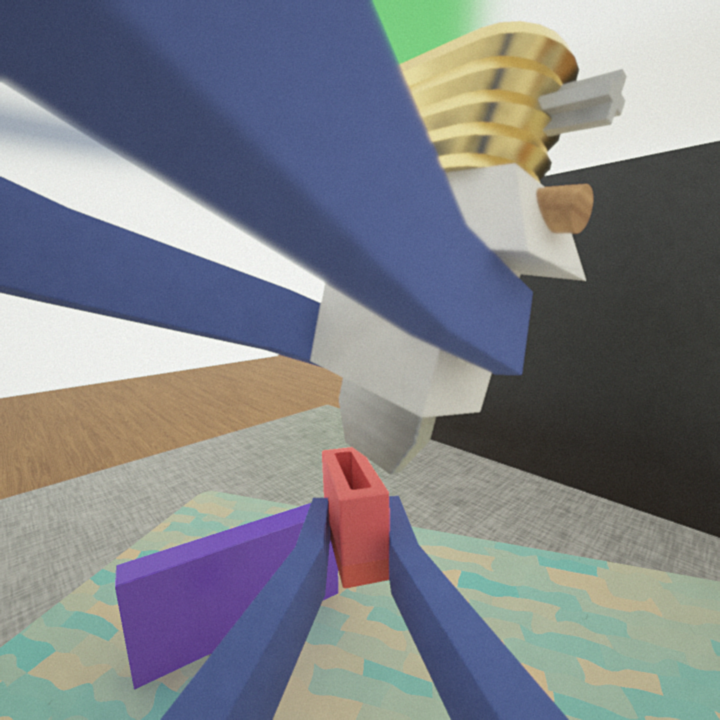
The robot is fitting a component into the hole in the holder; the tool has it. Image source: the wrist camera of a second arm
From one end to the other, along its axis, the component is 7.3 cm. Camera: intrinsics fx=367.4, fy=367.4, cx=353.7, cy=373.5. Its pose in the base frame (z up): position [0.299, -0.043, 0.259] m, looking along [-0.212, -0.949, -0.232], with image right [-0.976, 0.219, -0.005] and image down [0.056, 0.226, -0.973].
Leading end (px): (370, 456)
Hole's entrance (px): (350, 468)
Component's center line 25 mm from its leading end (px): (396, 346)
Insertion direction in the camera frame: [0.03, 0.98, 0.17]
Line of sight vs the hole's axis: 66°
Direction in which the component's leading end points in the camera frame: [-0.20, 0.96, 0.22]
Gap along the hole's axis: 12.0 mm
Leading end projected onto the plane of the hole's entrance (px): (372, 506)
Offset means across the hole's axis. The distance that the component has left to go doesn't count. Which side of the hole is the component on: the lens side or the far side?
the lens side
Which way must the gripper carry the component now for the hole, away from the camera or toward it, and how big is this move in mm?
Away from the camera, 20.7 mm.
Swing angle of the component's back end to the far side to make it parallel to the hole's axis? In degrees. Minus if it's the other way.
3
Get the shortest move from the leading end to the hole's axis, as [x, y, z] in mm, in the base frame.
[0.3, -21.3, -1.4]
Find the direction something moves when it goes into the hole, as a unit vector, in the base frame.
[-0.01, 0.07, -1.00]
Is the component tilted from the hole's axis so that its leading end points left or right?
Left
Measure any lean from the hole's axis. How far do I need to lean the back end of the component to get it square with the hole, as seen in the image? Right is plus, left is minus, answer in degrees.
-13°
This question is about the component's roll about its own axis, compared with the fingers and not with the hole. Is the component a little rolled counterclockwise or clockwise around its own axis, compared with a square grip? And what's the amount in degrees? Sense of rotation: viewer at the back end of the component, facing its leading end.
2° counterclockwise
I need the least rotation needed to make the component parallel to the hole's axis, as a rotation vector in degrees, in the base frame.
[6, 12, 1]
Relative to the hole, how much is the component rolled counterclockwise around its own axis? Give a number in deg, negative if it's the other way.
27
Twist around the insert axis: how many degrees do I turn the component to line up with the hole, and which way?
27°, clockwise
